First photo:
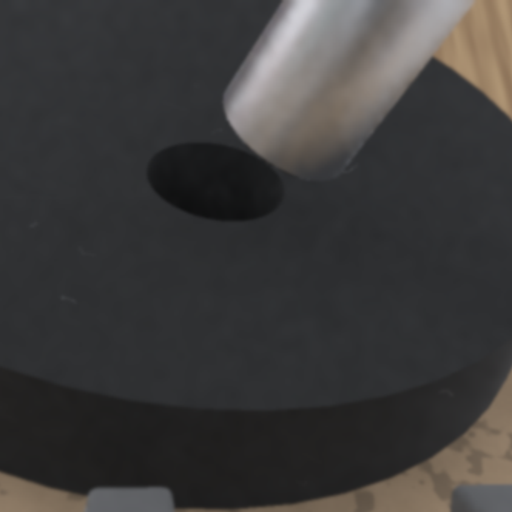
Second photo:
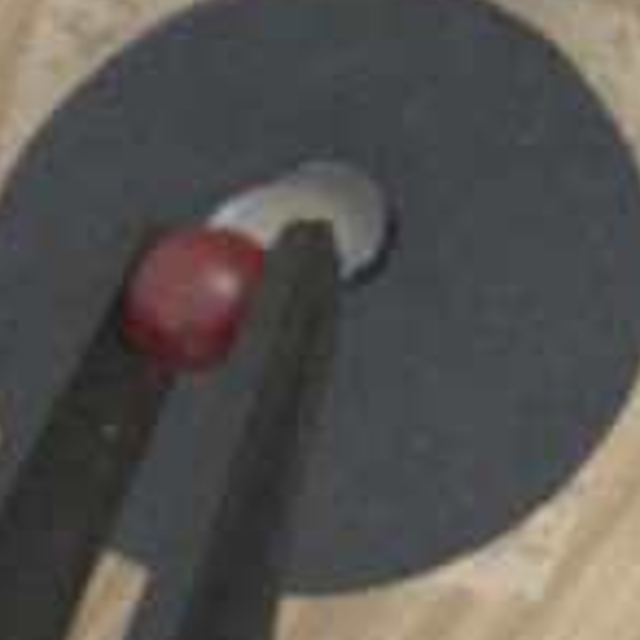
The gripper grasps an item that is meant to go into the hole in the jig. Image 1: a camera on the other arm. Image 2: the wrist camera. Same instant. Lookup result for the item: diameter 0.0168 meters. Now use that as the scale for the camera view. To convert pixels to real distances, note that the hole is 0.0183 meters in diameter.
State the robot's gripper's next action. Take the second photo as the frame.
Tilt the item's back end 15.6 degrees right and 11.0 degrees away from the camera, pivoting on its leading end. Move the item 2.2 mm right and 9.0 mm away from the camera. Then guide it straight in.
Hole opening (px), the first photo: [215, 180]
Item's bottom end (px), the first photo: [282, 133]
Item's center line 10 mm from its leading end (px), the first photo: [330, 65]
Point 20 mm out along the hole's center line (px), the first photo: [248, 34]
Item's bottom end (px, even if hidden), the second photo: [330, 217]
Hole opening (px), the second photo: [341, 239]
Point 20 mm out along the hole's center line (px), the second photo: [333, 300]
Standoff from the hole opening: 12.1 mm
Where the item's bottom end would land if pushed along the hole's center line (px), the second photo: [335, 186]
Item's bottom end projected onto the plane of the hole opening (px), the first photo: [259, 218]
